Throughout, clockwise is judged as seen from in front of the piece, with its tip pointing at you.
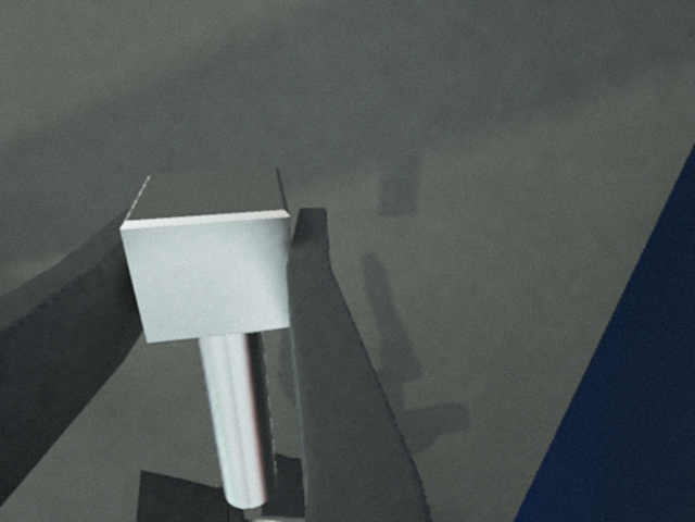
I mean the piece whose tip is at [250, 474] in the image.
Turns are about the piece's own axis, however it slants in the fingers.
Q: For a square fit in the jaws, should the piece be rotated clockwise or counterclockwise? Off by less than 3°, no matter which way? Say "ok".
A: Counterclockwise
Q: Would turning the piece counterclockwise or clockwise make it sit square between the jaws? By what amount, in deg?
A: Counterclockwise, 11°
